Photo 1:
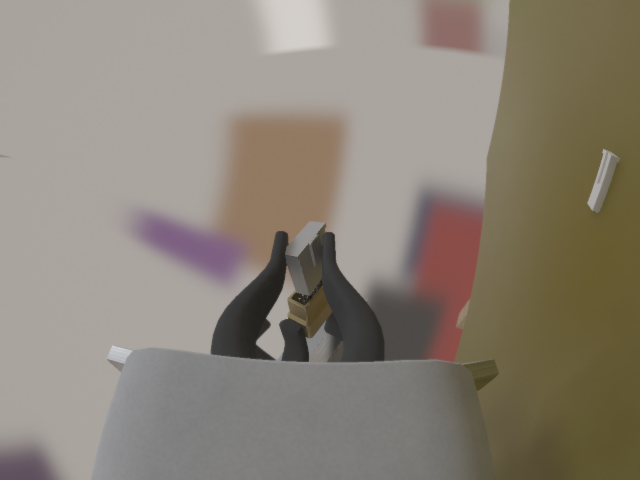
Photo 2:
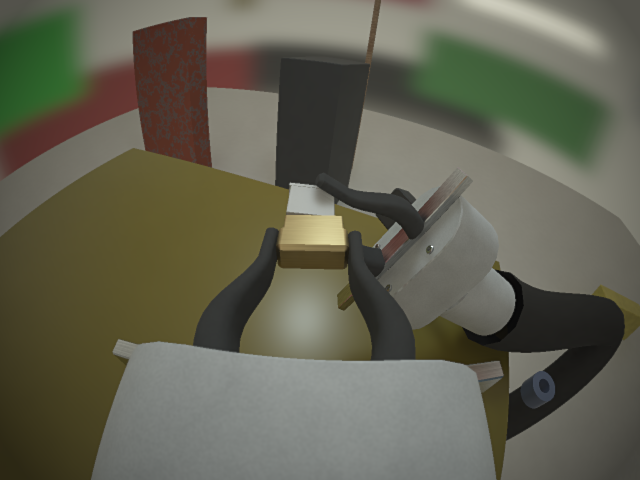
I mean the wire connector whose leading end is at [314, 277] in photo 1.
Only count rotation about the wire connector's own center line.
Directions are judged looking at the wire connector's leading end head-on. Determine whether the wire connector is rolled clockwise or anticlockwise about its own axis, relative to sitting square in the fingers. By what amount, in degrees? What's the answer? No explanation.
Anticlockwise, 27°
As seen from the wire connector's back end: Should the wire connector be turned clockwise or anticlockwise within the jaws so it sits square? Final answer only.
Anticlockwise
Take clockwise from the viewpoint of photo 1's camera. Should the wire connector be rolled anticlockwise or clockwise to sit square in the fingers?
Anticlockwise
